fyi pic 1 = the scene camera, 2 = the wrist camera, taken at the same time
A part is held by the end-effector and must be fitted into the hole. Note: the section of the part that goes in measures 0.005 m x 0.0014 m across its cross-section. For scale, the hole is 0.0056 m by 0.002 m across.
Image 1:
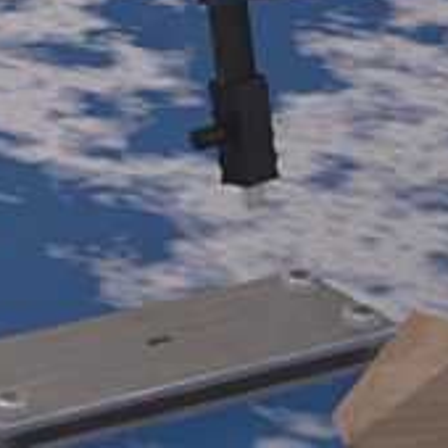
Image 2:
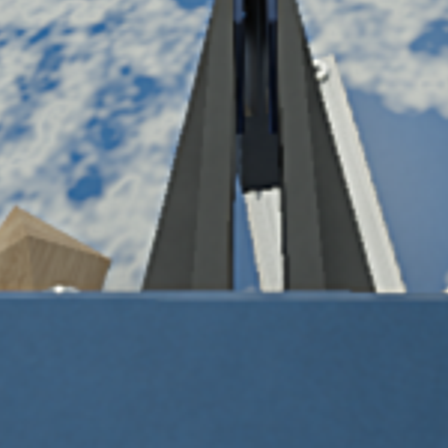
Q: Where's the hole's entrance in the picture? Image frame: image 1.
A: (159, 340)

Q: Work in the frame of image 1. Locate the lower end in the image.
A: (254, 209)

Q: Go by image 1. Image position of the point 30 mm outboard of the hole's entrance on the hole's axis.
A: (173, 180)

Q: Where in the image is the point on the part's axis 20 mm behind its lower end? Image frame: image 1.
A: (239, 95)

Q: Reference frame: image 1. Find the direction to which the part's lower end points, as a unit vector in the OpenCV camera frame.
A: [0.14, 0.99, 0.07]

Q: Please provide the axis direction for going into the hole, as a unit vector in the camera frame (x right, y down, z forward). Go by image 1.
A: [-0.04, 0.97, 0.26]

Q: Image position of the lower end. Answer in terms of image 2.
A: (257, 195)

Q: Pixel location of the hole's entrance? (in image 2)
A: (319, 218)

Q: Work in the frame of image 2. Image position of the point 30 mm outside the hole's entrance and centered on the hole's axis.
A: (286, 124)

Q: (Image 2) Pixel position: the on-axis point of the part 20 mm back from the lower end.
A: (256, 114)

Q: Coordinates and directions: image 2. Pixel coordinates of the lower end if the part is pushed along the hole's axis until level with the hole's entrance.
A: (289, 275)

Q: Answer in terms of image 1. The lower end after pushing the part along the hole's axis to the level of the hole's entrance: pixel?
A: (241, 347)

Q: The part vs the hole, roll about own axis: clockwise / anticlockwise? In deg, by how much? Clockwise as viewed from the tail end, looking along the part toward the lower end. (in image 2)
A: Can't tell exactly from this view: somewhere between 3° clockwise and 27° anticlockwise. I'd look again from closer, or from another side.

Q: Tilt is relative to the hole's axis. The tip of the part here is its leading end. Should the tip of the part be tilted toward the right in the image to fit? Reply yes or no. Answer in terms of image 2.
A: yes

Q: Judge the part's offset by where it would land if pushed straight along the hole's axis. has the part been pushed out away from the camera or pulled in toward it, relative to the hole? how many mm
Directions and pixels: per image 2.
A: pulled in toward the camera, 10.2 mm

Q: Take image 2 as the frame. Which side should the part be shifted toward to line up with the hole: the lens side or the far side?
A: the far side
